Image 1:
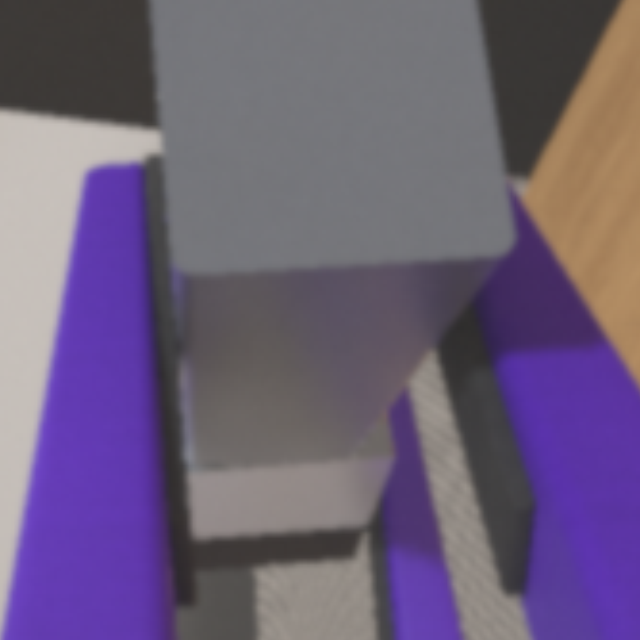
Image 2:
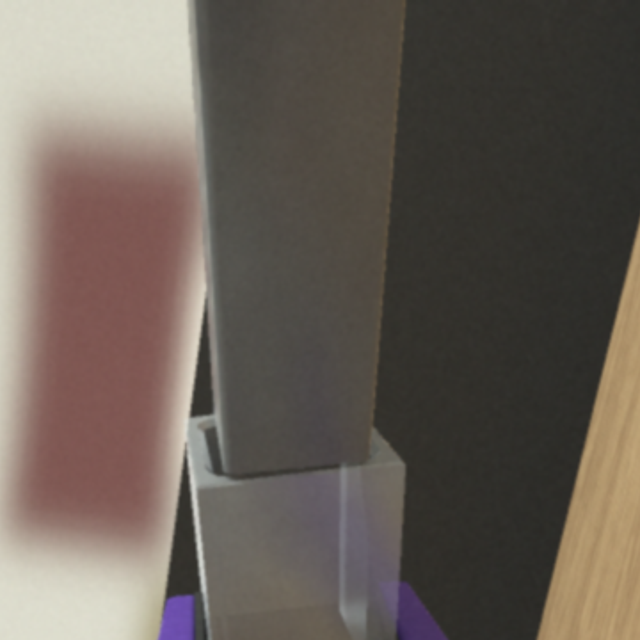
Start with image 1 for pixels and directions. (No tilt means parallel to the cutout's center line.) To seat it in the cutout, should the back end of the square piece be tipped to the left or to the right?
left
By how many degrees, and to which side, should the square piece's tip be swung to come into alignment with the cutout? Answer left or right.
2 degrees, right
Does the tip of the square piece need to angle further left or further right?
Further right
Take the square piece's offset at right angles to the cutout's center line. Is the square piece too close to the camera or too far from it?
Too close
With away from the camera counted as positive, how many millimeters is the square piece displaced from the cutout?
-4.0 mm
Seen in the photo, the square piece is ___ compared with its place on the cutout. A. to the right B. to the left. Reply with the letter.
A
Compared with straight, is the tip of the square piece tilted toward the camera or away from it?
The tip is tilted 6° away from the camera.
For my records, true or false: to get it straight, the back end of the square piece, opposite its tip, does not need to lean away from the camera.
False
